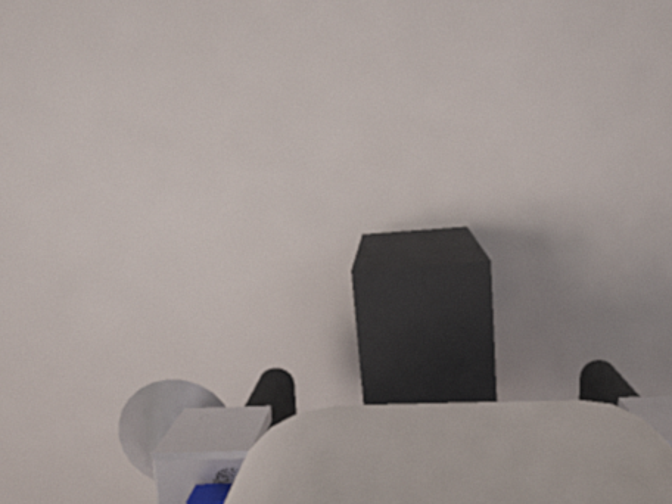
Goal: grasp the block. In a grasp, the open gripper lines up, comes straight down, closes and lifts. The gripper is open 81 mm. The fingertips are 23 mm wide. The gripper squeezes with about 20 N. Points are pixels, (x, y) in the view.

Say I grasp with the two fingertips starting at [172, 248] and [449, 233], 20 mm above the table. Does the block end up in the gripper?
No
